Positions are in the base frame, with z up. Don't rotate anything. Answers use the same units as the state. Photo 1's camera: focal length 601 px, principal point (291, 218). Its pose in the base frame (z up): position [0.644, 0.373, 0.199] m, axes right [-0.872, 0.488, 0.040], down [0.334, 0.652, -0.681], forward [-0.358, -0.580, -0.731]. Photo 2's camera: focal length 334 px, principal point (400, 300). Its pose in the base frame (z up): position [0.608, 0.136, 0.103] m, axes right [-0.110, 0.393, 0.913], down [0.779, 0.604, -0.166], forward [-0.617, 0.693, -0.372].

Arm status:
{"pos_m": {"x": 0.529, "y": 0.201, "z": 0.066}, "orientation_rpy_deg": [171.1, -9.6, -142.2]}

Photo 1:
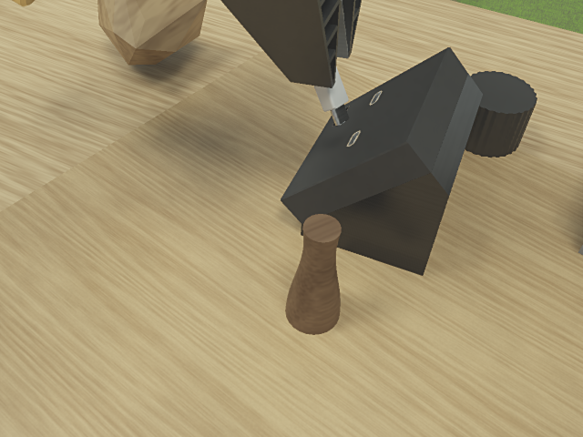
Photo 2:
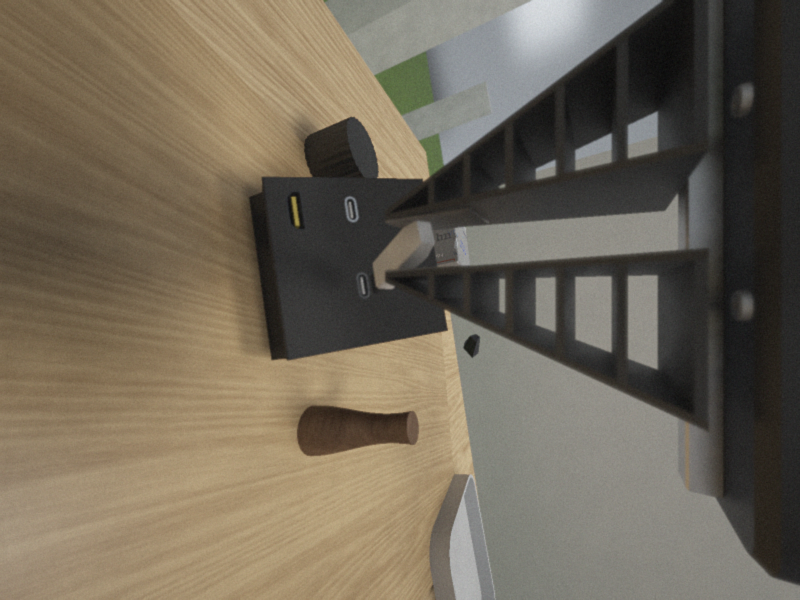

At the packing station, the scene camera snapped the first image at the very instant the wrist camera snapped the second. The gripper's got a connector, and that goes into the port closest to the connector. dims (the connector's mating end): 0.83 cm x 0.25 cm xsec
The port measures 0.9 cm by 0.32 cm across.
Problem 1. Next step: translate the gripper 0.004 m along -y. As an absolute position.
{"x": 0.529, "y": 0.197, "z": 0.066}
